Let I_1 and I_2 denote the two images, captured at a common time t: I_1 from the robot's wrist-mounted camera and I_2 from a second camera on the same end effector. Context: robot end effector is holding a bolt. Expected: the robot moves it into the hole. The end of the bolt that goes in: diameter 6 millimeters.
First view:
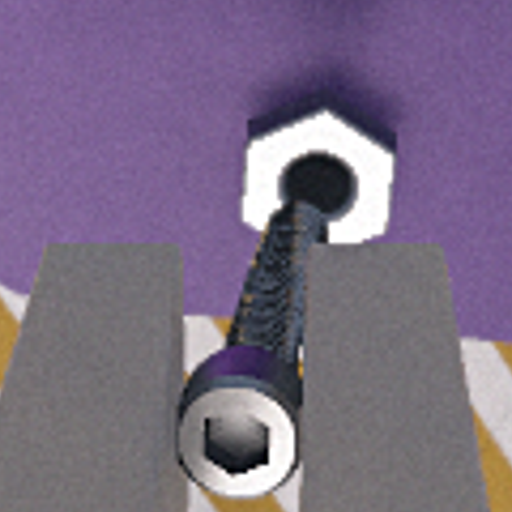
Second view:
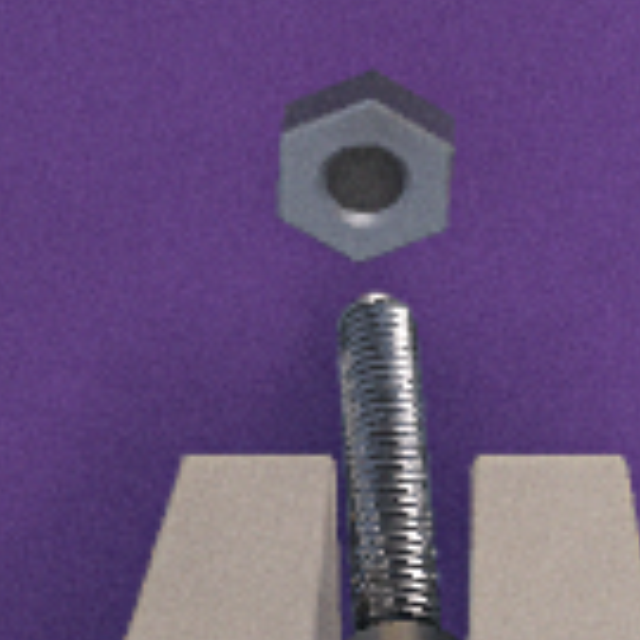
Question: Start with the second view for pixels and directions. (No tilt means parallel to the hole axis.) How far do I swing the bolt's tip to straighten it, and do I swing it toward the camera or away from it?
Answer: 5.1°, away from the camera
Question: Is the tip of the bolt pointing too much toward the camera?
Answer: Yes
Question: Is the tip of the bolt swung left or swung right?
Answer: It's swung left.
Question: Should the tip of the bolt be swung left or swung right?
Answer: It should be swung right.
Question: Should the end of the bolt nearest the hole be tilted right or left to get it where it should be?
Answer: right
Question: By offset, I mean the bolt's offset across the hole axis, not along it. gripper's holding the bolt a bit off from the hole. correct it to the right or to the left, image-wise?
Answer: to the left
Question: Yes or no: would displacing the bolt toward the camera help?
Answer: Yes
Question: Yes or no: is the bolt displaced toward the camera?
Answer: No
